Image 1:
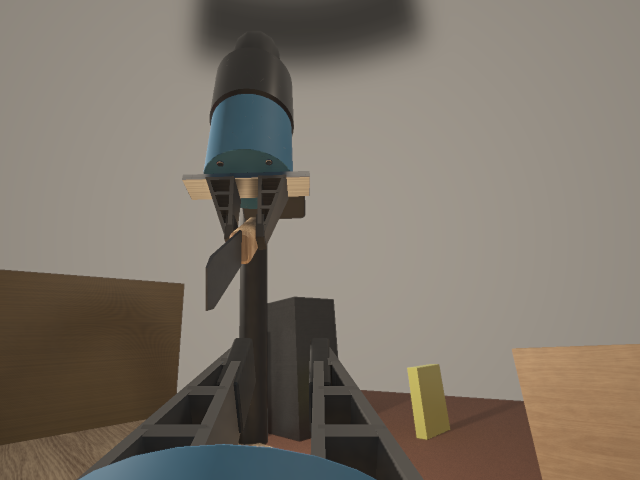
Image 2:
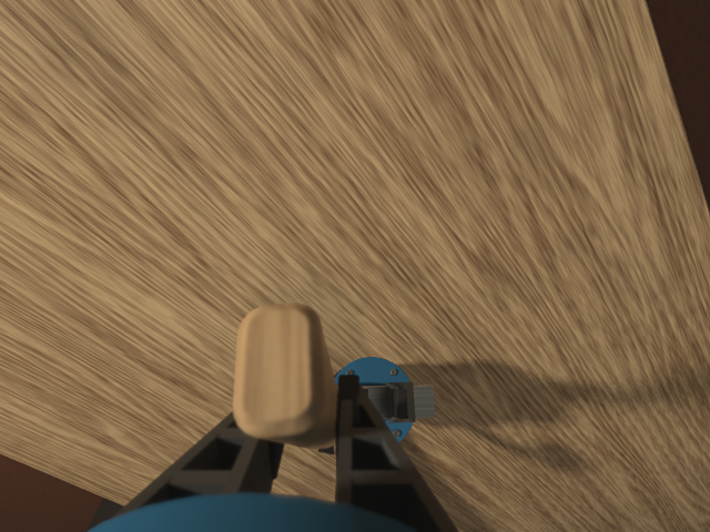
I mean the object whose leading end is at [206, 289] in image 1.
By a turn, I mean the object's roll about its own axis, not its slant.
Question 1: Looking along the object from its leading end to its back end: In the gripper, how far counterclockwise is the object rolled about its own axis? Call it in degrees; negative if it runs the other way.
-5.5

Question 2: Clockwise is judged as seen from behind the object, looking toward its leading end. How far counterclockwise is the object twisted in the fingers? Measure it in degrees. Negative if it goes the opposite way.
5.5

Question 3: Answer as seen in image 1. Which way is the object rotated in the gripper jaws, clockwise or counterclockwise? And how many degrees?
Clockwise, 5.5 degrees

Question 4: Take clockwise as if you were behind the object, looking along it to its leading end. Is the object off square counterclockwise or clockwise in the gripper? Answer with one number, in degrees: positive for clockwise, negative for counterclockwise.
-5.5

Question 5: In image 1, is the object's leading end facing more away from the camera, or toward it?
Toward
